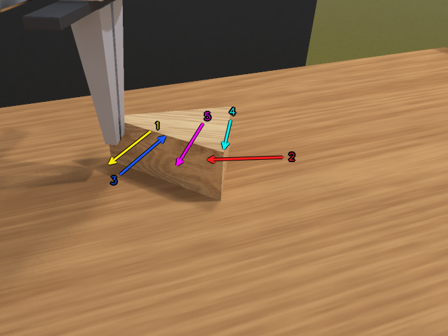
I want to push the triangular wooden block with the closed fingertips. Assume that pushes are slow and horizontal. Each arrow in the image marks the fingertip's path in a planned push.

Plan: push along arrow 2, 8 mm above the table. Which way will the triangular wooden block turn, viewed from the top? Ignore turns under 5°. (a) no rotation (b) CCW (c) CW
a
